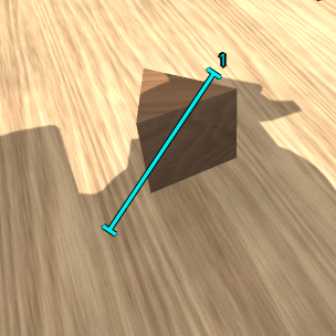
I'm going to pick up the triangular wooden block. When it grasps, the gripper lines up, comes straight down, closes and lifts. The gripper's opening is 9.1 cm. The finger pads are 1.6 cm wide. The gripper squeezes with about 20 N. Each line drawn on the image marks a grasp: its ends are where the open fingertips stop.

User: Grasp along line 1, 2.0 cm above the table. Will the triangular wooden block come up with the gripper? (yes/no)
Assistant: yes
